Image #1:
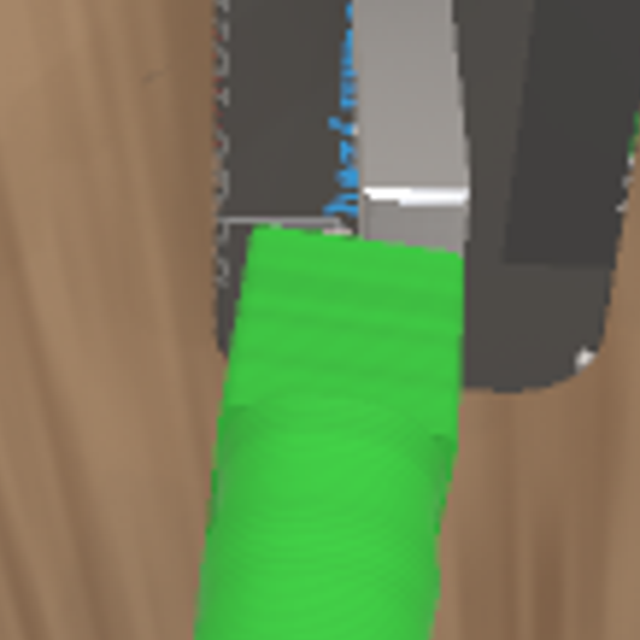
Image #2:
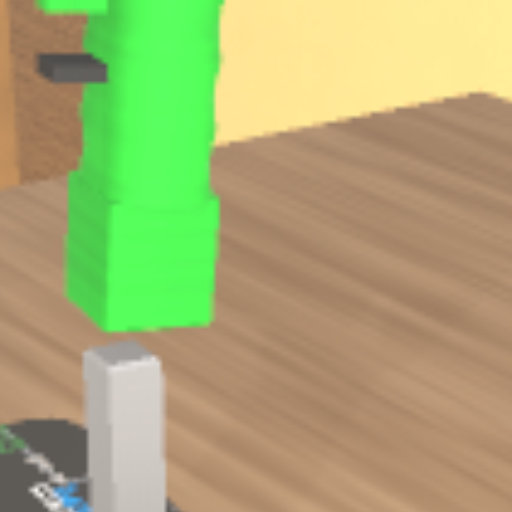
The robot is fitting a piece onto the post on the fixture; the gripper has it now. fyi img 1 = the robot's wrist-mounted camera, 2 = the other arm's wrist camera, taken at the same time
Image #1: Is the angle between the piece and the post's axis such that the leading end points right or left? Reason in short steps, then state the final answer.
Leading end at (347, 311)
20 mm back along its center line: (323, 530)
If it were straight, that would be at (352, 532)
The difference has a component of 28.8 px left
At about 15.23 px/mm, that's 28.8 / 15.23 = 1.9 mm
Its rear end leans asin(1.9 / 20) = 5° that way, so its leading end points right
Answer: right
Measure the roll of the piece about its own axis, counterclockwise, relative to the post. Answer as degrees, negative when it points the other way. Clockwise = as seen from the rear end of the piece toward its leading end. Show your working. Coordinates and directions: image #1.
Across its leading end, its midline runs from (243, 296) to (451, 326)
Matched to the post, that would run from (243, 302) to (452, 321)
So it's rolled about 4° clockwise
Answer: -4
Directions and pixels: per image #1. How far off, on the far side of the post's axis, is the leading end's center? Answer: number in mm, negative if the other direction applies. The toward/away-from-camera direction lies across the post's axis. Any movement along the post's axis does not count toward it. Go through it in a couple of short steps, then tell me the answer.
Image #1: leading end at (347, 311), post at (414, 234)
Image #2: leading end at (137, 309), post at (121, 352)
Let g be the gap along the axis, d the offset away from image #1's camera, and s the offset to the right in image #1
s ≈ -5.2 mm
In image #1 it looks 5.4 mm out along the axis: 0.69 g + 0.73 d + 0.02 s = 5.4
In image #2 it looks 5.7 mm out along the axis: 0.92 g + 0.34 d - 0.2 s = 5.7
Solving: g = 3.5 mm, d = 4.2 mm
Answer: 4.2
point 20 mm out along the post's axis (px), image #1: (427, 444)
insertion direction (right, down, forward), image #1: [0.01, -0.59, 0.81]
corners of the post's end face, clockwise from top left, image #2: (88, 348), (132, 339), (155, 356), (110, 366)
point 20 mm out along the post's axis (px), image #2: (116, 208)
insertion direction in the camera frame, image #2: [-0.04, 0.87, 0.50]
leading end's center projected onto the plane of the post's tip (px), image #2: (138, 333)
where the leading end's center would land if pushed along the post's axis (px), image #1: (346, 278)
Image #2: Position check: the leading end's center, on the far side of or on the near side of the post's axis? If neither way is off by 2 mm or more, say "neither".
far side
